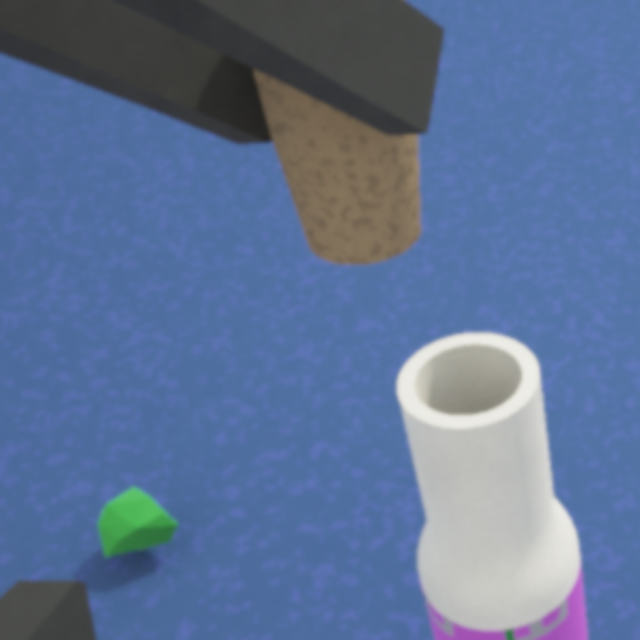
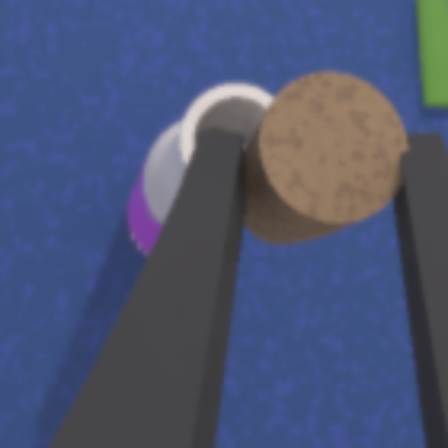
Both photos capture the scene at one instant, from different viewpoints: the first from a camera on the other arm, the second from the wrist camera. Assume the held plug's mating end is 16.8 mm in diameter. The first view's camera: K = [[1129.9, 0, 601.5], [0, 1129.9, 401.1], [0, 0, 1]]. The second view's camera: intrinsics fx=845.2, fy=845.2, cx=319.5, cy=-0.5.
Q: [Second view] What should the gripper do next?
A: Swing the held plug's upper end 3° down in the image, pivoting on its bottom. Shift the held plug 15.8 mm up in the image. Then slide it straight in.
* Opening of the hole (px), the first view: (468, 378)
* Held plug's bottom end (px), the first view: (364, 234)
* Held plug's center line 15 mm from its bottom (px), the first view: (344, 123)
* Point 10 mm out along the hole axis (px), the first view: (460, 328)
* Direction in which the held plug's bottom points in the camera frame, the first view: [0.03, 0.77, 0.64]
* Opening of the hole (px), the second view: (238, 139)
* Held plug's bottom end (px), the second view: (281, 195)
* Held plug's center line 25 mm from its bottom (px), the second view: (326, 153)
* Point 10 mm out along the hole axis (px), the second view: (247, 128)
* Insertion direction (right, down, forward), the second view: [-0.26, 0.35, 0.90]
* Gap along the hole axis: 37.0 mm
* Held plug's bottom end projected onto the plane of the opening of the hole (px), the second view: (237, 224)
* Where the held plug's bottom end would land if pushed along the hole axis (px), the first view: (412, 444)
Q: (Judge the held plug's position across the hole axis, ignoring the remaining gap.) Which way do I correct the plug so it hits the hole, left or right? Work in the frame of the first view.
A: right
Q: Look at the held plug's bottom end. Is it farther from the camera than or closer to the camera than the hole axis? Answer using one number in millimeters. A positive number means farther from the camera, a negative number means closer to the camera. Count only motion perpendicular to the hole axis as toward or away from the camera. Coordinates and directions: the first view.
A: -12.2
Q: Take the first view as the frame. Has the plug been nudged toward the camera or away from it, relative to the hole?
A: Toward it
